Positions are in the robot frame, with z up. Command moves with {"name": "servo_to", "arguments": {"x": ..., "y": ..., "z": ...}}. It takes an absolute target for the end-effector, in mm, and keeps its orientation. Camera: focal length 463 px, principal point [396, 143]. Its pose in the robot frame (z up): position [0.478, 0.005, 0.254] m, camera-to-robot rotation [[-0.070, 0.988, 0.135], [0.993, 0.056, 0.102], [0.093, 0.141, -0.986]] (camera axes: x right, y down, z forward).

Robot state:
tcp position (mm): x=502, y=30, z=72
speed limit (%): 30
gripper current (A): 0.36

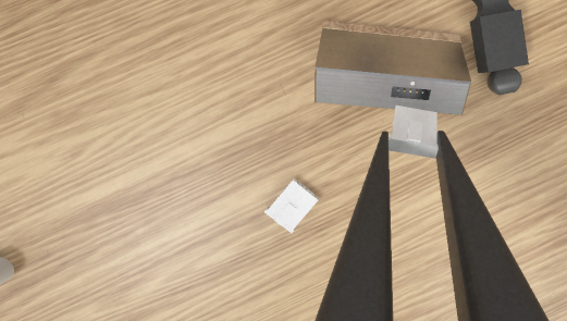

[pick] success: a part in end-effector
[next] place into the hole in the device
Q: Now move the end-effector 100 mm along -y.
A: {"name": "servo_to", "arguments": {"x": 502, "y": -70, "z": 72}}
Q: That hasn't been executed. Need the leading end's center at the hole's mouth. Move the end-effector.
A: {"name": "servo_to", "arguments": {"x": 494, "y": 30, "z": 48}}
